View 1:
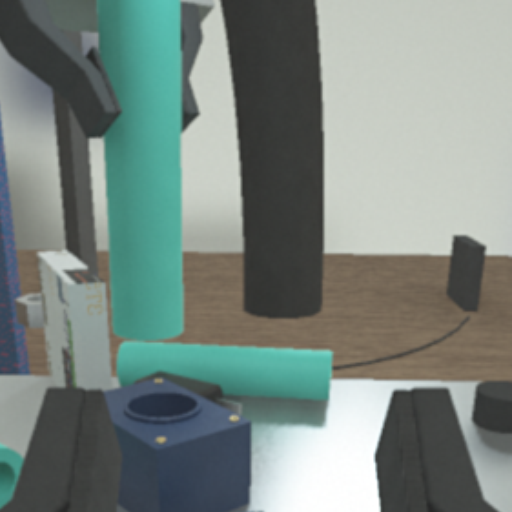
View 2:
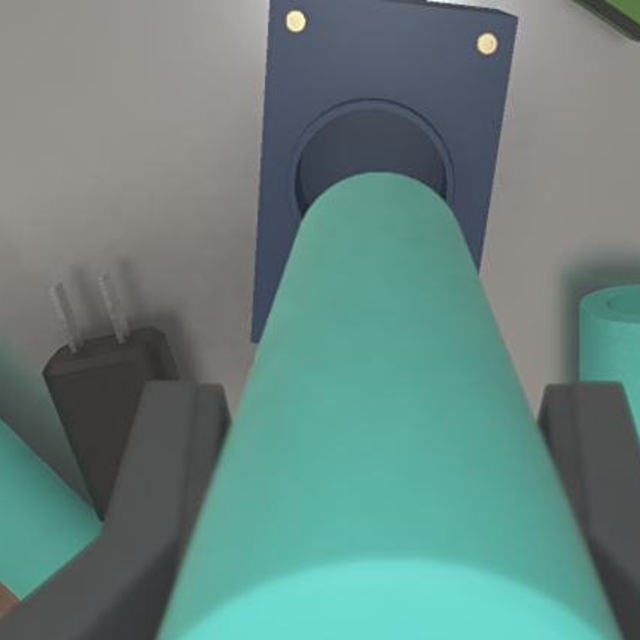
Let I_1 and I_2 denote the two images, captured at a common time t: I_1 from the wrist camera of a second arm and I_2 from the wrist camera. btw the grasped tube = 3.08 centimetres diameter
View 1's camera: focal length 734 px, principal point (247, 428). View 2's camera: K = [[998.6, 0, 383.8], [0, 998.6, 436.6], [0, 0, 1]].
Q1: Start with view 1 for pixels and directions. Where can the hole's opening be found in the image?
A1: (162, 404)
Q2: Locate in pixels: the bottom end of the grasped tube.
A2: (148, 329)
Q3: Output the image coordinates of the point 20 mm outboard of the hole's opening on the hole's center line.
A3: (161, 362)
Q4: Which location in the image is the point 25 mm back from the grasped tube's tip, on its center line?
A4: (146, 273)
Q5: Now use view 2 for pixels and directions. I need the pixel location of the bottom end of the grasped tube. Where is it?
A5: (379, 259)
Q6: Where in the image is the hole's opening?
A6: (370, 188)
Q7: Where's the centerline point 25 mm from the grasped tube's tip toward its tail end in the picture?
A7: (380, 295)
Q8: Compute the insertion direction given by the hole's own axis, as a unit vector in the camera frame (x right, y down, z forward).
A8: [0.00, -0.43, 0.90]
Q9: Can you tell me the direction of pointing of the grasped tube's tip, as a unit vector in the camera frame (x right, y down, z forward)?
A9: [-0.01, -0.39, 0.92]
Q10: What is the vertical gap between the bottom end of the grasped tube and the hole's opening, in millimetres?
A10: 34.3 mm
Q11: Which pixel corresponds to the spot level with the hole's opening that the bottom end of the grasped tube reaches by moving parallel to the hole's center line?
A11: (380, 216)
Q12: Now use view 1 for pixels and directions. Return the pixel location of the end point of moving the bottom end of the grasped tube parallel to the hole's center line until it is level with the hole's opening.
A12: (151, 402)
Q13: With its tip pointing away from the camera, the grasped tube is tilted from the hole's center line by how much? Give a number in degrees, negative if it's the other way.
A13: 2
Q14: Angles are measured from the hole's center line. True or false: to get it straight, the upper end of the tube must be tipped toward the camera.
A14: False
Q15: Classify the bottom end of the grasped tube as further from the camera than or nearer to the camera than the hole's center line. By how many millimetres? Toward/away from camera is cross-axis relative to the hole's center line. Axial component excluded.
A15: further, 3.5 mm
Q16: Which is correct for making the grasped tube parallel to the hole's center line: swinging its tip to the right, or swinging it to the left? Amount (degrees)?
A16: right, 1°
